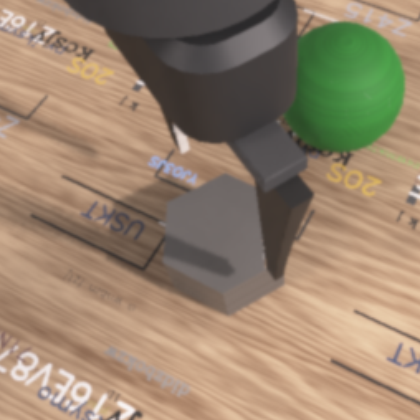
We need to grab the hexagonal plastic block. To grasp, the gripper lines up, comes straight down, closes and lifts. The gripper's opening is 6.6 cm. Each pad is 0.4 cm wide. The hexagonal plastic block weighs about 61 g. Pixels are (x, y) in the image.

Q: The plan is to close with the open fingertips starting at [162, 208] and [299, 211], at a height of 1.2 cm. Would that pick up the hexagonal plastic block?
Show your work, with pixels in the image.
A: Way in: clear.
The fingers overlap it by 1.7 cm from their tips.
They meet a corner or a slope.
That's too steep for friction to hold.
Answer: No.
